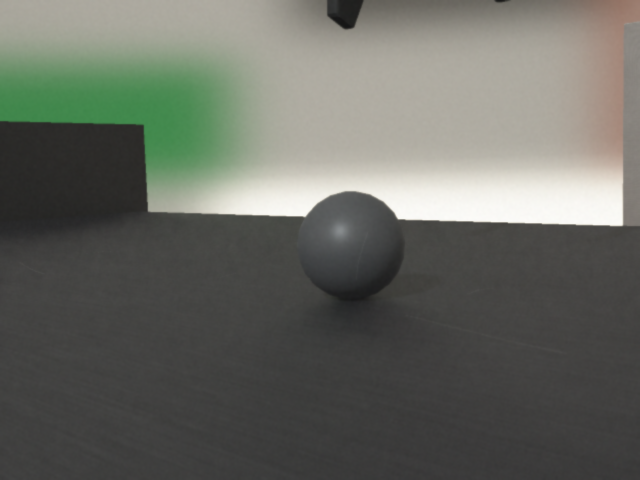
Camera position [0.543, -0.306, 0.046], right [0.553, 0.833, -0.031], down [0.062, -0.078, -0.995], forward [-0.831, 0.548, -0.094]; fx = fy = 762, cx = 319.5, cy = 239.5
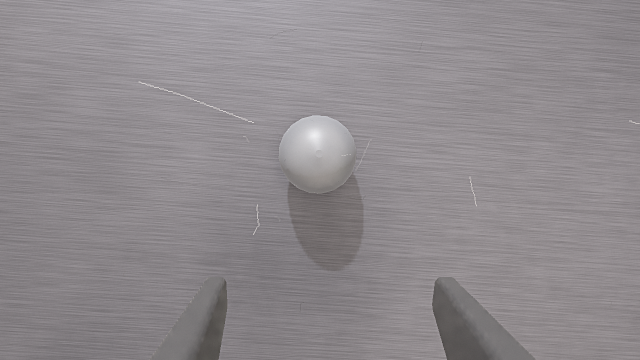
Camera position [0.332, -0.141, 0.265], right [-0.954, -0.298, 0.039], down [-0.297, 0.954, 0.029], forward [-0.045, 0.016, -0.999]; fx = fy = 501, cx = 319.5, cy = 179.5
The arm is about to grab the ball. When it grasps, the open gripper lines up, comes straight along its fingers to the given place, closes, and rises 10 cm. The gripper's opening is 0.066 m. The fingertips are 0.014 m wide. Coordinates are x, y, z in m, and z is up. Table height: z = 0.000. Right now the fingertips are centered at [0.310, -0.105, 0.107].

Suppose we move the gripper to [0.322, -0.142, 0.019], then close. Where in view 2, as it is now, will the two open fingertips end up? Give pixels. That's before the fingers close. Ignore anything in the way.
[252, 169] and [386, 170]

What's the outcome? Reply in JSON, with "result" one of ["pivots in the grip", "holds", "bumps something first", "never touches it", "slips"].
{"result": "holds"}
